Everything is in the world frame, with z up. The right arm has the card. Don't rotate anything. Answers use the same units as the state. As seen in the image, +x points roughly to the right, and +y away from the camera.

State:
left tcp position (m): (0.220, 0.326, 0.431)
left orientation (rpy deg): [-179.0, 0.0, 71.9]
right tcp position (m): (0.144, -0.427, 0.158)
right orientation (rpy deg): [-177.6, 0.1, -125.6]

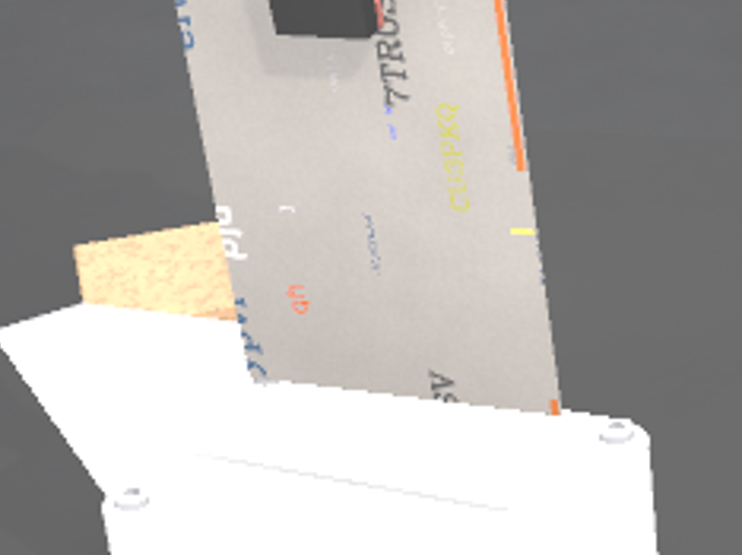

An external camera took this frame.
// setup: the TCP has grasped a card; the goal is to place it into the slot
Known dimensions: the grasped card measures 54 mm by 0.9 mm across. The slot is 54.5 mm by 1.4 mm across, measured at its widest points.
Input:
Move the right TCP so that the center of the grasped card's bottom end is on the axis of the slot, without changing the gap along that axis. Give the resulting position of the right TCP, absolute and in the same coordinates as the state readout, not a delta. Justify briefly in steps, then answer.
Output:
Now at (0.144, -0.427, 0.158)
Move by (-0.010, -0.004, 0.000)
x: 0.144 - 0.010 = 0.134
y: -0.427 - 0.004 = -0.431
z: 0.158 + 0.000 = 0.158
=> (0.134, -0.431, 0.158)
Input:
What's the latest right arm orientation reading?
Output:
[-177.6, 0.1, -125.6]
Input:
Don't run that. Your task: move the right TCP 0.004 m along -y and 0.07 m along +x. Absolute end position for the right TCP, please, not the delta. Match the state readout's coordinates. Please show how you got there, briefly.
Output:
Now at (0.144, -0.427, 0.158)
Move by (0.070, -0.004, 0.000)
x: 0.144 + 0.070 = 0.214
y: -0.427 - 0.004 = -0.431
z: 0.158 + 0.000 = 0.158
=> (0.214, -0.431, 0.158)
